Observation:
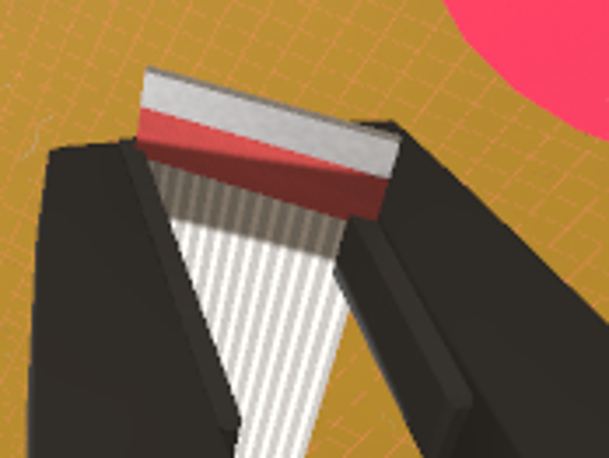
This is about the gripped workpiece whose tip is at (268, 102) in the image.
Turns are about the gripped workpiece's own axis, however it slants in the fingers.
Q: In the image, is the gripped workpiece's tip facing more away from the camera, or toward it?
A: Toward
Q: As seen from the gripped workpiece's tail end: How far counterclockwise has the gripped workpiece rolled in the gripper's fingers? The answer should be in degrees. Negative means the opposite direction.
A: 29
